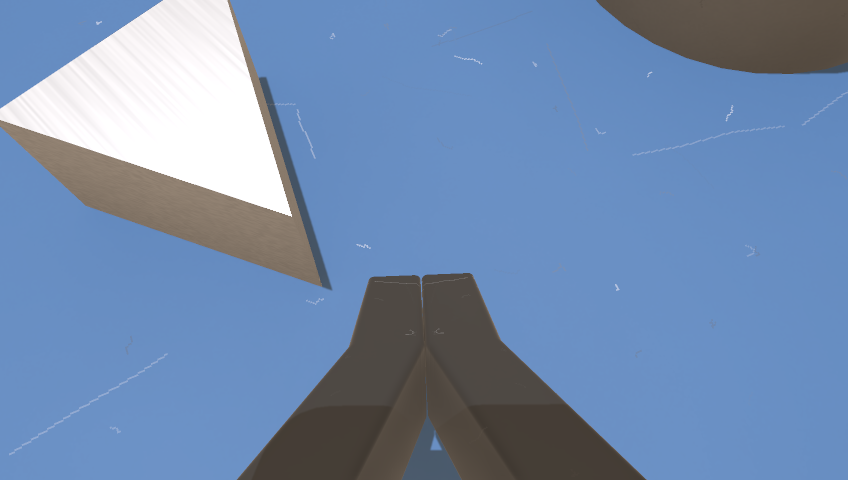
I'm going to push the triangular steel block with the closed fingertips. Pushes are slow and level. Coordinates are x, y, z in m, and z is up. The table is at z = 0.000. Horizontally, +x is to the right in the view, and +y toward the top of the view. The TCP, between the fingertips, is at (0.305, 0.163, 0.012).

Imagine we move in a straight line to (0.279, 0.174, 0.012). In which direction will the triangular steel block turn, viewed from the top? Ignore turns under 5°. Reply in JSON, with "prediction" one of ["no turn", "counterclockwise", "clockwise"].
{"prediction": "clockwise"}
